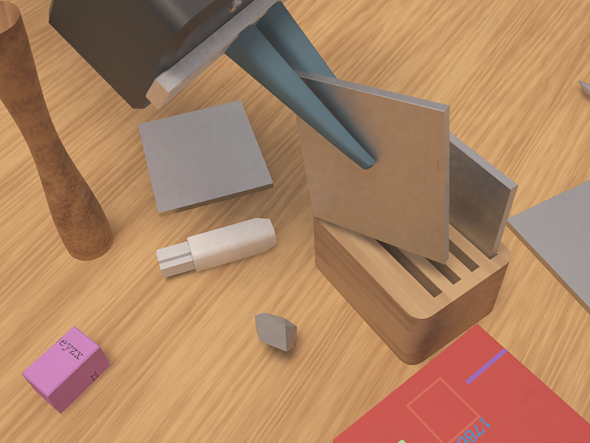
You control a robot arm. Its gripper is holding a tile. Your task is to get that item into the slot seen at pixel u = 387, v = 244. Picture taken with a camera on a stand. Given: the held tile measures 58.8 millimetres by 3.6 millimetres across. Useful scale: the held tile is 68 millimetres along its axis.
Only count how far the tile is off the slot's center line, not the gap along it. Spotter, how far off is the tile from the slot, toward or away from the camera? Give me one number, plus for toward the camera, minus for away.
+2 mm
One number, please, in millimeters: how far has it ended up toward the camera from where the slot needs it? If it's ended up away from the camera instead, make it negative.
+2 mm
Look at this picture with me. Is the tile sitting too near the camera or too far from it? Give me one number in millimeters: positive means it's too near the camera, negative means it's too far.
+2 mm
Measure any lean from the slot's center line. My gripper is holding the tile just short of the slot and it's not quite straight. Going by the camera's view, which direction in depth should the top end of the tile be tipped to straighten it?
Toward the camera
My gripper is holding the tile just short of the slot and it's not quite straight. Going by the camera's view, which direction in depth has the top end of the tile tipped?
Away from the camera
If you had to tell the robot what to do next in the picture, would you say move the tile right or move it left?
I'd say move it right.
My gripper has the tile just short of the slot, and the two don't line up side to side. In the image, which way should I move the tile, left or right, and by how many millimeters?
Right, 4 mm
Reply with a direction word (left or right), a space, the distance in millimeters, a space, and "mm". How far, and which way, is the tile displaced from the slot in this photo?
left 4 mm
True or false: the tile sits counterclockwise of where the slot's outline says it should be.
True.
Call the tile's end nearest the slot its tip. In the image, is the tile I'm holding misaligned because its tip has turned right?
Yes
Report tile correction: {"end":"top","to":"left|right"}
{"end":"top","to":"right"}
